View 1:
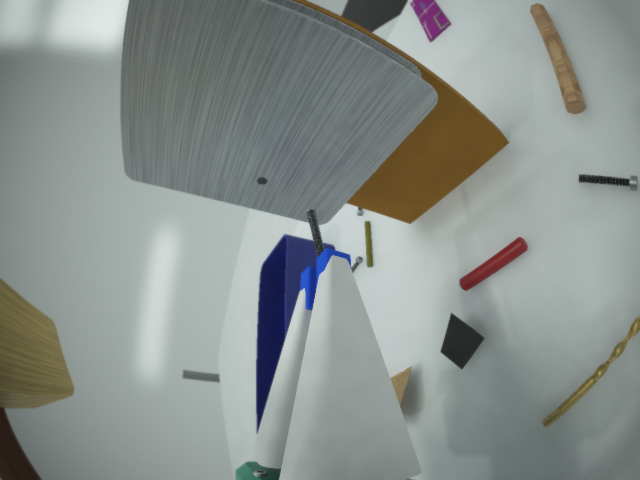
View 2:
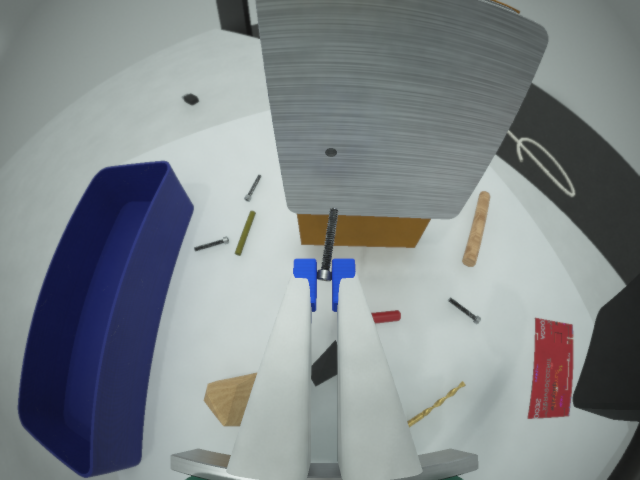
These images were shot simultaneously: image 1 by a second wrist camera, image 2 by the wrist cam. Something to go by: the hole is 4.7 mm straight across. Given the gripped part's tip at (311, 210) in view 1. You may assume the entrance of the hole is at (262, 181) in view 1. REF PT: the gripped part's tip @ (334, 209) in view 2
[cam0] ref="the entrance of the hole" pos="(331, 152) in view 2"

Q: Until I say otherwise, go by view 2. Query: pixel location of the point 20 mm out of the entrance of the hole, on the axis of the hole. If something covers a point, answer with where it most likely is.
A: (329, 190)

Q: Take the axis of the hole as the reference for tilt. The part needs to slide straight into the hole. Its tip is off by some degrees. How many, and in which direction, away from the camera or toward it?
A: 15 degrees, toward the camera.

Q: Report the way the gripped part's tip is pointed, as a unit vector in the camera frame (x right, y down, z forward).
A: [0.15, -0.95, 0.27]

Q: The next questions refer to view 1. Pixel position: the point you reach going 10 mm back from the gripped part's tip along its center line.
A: (315, 232)

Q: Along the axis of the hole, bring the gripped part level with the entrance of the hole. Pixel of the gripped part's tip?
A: (310, 191)

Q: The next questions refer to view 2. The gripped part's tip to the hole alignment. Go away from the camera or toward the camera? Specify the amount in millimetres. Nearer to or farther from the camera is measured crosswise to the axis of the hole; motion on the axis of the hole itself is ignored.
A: 22 mm toward

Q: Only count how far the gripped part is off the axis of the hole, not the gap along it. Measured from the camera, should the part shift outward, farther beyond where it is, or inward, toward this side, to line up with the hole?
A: Inward

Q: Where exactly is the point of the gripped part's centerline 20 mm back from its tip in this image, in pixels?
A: (327, 254)

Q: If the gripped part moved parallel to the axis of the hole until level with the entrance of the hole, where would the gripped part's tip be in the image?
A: (334, 190)

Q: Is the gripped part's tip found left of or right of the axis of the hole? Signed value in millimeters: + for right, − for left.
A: 2

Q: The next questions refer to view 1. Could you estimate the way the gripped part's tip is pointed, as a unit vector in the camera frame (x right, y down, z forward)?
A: [-0.22, -0.93, 0.31]

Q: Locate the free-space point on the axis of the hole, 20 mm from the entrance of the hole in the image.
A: (257, 218)

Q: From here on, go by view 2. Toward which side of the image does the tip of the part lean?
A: Right

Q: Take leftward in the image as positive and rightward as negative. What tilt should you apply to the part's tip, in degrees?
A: 7°
